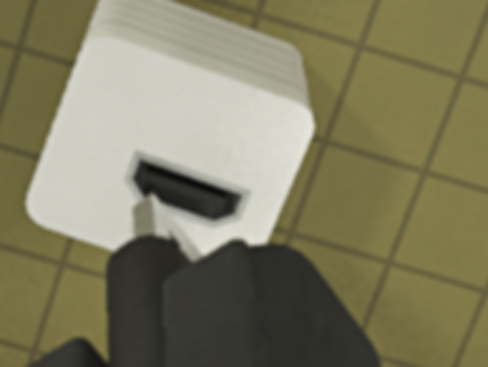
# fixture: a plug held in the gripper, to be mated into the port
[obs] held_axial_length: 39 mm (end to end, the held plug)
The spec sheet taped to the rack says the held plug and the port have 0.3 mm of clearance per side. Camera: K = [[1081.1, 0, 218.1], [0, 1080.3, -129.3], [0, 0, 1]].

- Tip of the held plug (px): (170, 244)
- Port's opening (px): (185, 192)
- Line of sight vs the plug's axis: 38°
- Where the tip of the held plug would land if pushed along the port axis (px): (178, 160)

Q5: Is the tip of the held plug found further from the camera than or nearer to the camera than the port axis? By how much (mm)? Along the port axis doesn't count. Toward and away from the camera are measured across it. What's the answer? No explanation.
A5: 4.6 mm nearer

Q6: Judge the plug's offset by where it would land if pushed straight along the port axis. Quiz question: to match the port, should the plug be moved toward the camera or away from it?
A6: Away from it

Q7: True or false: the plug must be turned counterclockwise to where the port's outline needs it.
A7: True

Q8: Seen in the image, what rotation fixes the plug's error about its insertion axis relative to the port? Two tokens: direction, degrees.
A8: anticlockwise 36

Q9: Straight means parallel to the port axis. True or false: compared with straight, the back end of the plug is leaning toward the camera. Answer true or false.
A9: false

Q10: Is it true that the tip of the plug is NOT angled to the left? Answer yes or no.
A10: no

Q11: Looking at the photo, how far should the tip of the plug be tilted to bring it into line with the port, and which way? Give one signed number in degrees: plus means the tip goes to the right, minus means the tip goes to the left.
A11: 8°
